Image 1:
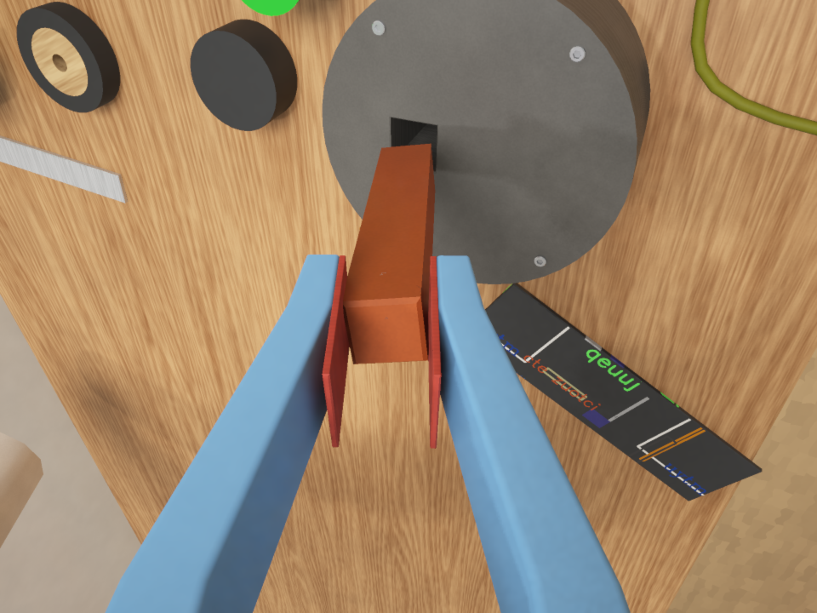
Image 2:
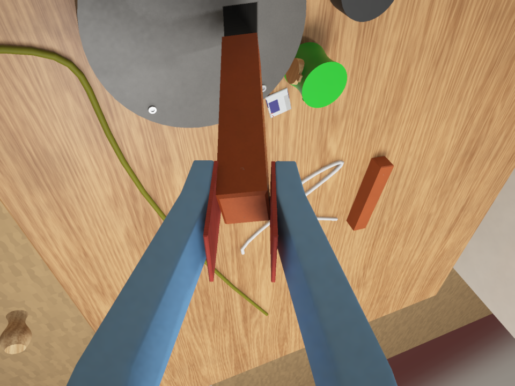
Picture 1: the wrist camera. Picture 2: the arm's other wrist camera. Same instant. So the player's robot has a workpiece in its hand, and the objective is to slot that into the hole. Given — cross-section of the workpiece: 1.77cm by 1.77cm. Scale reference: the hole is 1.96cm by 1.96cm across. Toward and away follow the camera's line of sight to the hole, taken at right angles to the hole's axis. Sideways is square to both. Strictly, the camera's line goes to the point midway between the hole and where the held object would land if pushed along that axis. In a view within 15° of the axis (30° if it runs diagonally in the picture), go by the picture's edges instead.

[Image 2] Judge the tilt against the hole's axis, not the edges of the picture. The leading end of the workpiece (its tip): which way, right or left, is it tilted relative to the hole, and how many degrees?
Right, 18.8°
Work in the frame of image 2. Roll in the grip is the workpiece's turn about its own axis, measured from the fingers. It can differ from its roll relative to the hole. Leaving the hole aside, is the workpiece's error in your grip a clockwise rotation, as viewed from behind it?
No
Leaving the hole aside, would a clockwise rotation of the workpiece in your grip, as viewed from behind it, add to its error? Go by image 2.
No
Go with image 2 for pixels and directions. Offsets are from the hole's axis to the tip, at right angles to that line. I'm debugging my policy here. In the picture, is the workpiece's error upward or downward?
Downward
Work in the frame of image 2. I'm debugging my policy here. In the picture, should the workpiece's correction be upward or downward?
Upward
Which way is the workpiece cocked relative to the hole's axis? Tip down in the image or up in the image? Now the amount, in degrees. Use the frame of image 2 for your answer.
Up, 6.6°
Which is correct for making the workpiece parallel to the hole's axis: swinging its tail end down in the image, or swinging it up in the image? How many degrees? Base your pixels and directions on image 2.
Up, 6.6°
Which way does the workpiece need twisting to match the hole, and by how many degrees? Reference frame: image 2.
Clockwise, 8.0°
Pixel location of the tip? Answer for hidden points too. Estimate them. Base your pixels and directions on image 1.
x=408, y=168
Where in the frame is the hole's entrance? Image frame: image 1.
x=413, y=145
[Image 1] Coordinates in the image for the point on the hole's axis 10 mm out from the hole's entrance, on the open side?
x=403, y=156
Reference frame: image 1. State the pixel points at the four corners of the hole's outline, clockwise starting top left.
x=390, y=117, x=437, y=125, x=435, y=172, x=390, y=163
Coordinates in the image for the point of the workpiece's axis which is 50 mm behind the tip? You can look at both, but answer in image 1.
x=400, y=230
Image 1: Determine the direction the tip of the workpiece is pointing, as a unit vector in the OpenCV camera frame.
[0.05, -0.55, 0.83]
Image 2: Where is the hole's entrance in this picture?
x=240, y=23
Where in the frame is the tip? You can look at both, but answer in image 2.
x=241, y=49
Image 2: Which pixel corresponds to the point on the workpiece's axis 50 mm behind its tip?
x=243, y=113
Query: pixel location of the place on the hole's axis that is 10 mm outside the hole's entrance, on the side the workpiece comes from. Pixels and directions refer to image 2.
x=246, y=30
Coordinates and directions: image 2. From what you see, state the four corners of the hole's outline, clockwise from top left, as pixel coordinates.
x=223, y=7, x=257, y=2, x=257, y=37, x=224, y=42
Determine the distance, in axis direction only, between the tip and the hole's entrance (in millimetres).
24.4 mm
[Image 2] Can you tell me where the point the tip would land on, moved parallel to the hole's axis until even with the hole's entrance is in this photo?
x=227, y=31
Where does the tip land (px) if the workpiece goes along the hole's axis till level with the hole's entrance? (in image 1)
x=432, y=141
